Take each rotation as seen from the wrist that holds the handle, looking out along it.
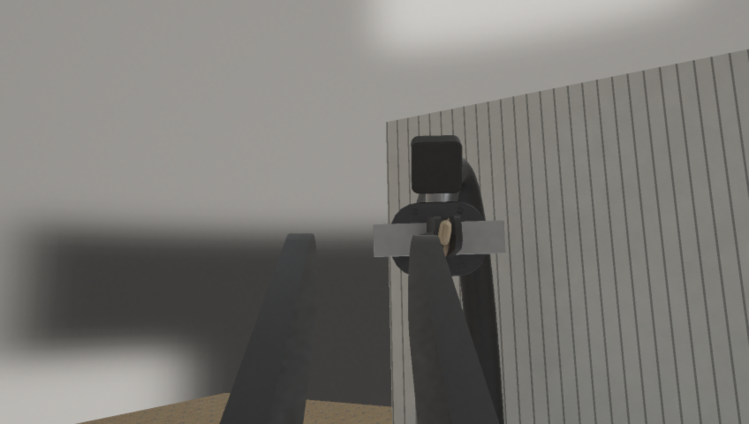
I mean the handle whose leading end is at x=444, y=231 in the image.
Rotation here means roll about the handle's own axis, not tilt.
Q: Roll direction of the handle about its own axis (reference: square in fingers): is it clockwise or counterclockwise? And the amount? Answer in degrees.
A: Counterclockwise, 12°

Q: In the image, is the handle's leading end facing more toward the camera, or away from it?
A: Toward

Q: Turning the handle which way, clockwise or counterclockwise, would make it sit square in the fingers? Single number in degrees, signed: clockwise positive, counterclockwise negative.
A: 12
